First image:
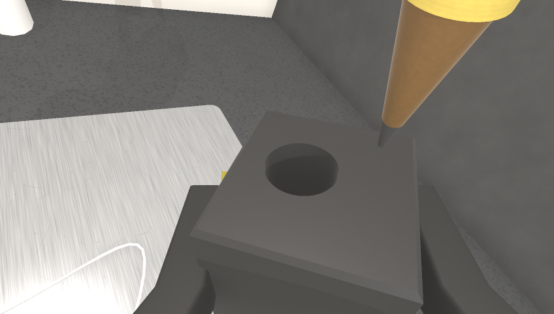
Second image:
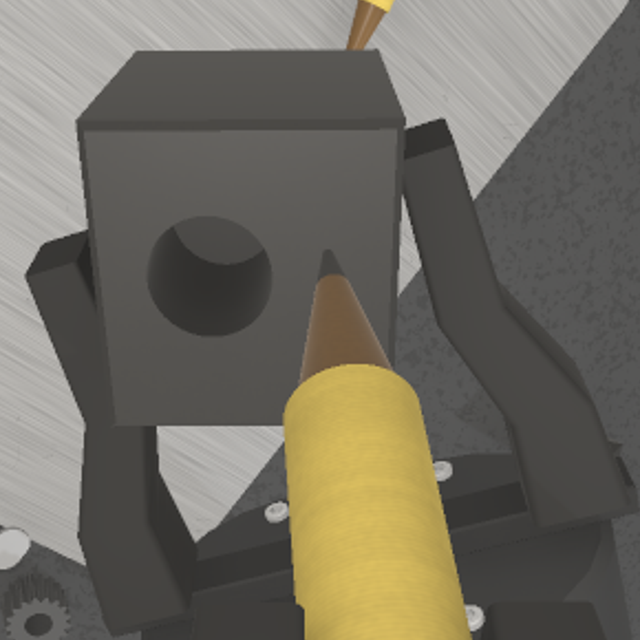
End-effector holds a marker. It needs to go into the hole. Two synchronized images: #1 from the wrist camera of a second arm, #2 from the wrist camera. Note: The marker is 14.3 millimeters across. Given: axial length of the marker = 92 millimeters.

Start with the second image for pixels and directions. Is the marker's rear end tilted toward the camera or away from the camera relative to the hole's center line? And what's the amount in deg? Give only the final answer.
12° away
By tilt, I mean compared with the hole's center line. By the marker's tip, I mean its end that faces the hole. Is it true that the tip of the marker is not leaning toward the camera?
No
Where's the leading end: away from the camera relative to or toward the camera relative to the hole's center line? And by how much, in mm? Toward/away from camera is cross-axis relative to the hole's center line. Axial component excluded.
7.1 mm toward
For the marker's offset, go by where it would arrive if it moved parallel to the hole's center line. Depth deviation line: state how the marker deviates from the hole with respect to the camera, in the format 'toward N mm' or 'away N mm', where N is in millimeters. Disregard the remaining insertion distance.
toward 7.1 mm
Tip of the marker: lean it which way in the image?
Right
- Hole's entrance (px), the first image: (301, 167)
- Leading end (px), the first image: (380, 144)
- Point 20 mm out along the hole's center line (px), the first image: (309, 89)
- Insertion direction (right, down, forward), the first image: [-0.02, 0.74, 0.67]
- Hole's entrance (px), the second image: (209, 278)
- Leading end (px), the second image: (327, 254)
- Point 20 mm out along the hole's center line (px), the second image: (196, 337)
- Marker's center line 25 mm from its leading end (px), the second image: (345, 374)
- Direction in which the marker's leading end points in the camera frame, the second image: [-0.05, -0.69, 0.72]
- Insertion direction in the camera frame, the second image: [0.01, -0.52, 0.85]
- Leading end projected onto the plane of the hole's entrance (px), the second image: (327, 238)
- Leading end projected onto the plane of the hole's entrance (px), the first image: (374, 166)
